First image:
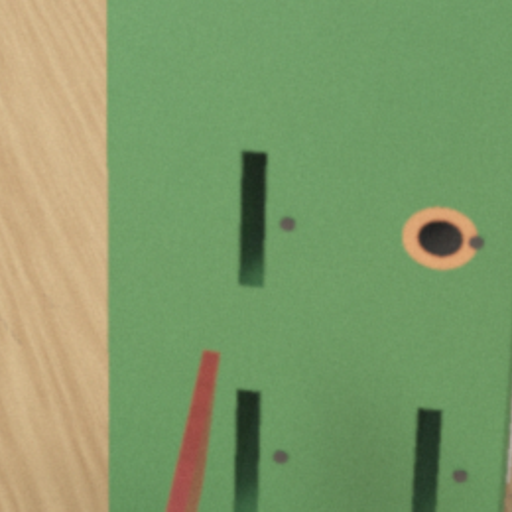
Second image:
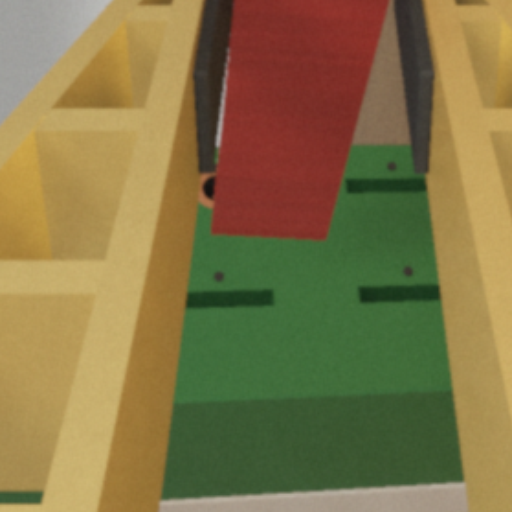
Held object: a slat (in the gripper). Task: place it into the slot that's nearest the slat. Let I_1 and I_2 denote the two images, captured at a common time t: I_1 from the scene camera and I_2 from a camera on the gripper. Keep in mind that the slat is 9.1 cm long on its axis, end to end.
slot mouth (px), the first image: (252, 220)
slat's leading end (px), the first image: (203, 415)
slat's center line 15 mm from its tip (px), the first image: (184, 501)
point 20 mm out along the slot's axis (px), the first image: (230, 319)
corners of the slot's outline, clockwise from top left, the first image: (241, 149), (267, 152), (264, 288), (238, 285)
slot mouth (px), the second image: (219, 299)
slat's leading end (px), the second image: (268, 232)
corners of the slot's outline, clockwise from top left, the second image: (164, 292), (273, 289), (274, 305), (164, 309)
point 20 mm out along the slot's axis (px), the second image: (226, 251)
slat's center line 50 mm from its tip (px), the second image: (299, 62)
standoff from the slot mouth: 30.2 mm
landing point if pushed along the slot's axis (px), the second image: (253, 306)
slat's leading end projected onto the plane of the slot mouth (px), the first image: (238, 259)

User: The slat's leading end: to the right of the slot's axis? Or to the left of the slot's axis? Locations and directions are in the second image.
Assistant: right

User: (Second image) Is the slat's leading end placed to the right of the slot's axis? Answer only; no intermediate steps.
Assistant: yes

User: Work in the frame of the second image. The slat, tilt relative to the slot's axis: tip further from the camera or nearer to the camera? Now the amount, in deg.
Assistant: 0°

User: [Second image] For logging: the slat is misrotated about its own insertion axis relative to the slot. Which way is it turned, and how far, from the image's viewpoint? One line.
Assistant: clockwise 5 degrees

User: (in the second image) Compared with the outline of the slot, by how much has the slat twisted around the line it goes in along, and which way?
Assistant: Clockwise, 5°.
